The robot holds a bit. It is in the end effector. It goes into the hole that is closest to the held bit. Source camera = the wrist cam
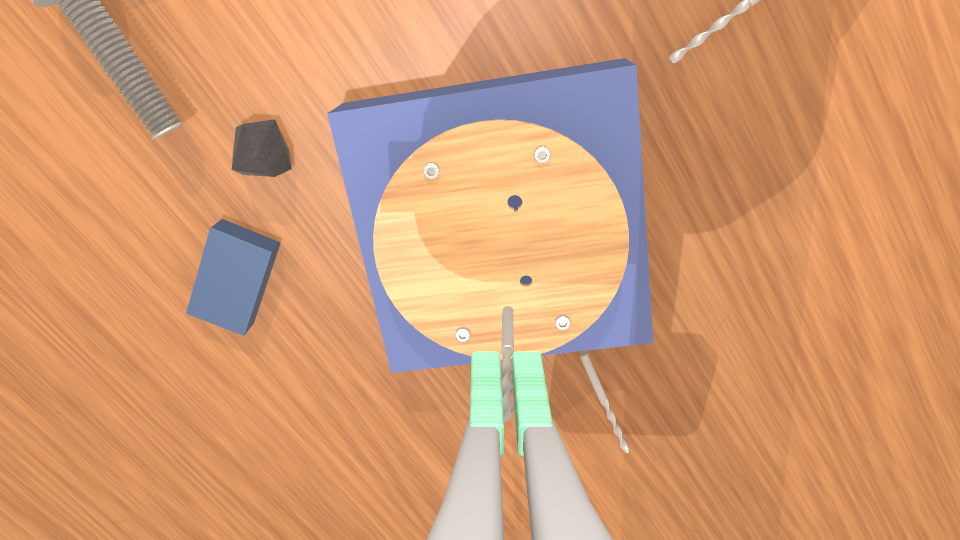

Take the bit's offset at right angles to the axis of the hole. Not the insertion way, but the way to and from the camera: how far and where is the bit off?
1 mm too close to the camera

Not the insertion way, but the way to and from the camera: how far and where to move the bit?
1 mm farther from the camera

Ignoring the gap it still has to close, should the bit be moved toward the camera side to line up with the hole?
No

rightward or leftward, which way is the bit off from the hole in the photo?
leftward

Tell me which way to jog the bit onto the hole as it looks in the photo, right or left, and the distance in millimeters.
Right, 6 millimeters

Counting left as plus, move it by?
-6 mm
